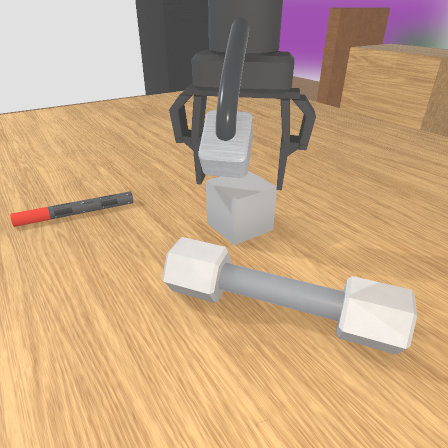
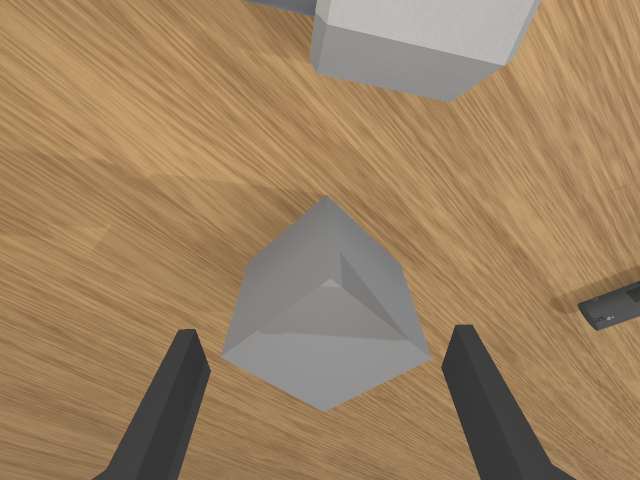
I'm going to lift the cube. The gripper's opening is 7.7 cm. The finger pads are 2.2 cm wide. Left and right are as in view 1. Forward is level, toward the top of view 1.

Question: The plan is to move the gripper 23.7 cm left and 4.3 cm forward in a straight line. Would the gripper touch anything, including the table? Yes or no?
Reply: No
